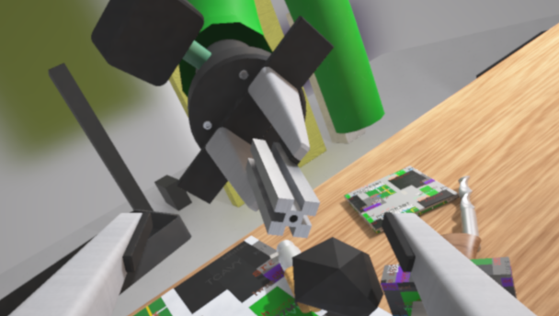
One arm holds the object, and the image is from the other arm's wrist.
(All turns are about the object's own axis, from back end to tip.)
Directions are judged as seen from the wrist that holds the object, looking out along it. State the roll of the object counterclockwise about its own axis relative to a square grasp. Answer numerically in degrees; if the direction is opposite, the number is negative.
-25
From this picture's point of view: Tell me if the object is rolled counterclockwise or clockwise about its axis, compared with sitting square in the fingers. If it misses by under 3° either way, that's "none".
Counterclockwise
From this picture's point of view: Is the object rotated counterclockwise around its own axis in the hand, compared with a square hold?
Yes
